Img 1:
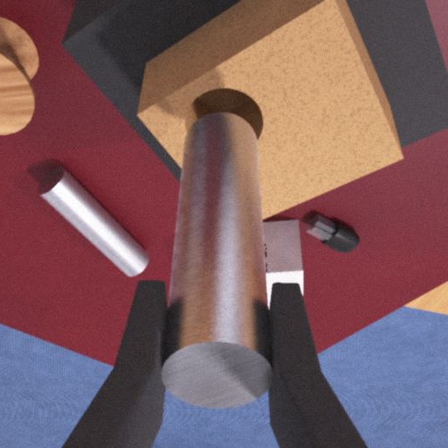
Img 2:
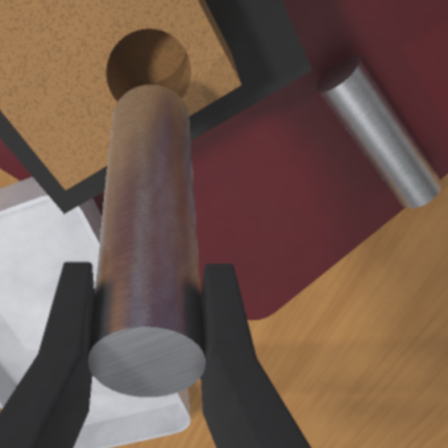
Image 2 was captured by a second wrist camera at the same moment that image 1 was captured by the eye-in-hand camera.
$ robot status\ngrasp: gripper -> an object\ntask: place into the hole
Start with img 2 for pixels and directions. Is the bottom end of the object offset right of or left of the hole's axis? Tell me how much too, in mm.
Right, 0.6 mm

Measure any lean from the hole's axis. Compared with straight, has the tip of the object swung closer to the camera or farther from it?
closer

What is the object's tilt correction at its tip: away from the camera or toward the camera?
The tip needs 7° away from the camera.

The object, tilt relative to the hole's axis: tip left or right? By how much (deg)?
Right, 1 degree

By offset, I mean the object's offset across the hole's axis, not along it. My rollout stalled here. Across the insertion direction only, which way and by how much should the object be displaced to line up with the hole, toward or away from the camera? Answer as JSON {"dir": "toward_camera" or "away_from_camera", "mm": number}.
{"dir": "toward_camera", "mm": 6.2}

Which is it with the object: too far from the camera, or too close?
Too far from the camera, 6.2 mm.
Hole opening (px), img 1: (223, 124)
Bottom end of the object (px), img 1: (220, 147)
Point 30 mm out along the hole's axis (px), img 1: (222, 185)
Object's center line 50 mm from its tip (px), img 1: (218, 257)
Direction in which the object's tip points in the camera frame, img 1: [0.03, -0.75, 0.66]
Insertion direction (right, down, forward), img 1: [0.04, -0.82, 0.57]
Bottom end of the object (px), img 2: (150, 121)
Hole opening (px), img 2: (148, 74)
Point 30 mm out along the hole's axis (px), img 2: (148, 114)
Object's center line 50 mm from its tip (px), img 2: (148, 238)
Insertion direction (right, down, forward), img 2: [0.02, -0.67, 0.74]
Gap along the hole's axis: 20.1 mm
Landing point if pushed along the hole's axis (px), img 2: (150, 94)
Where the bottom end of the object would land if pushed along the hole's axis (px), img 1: (222, 107)
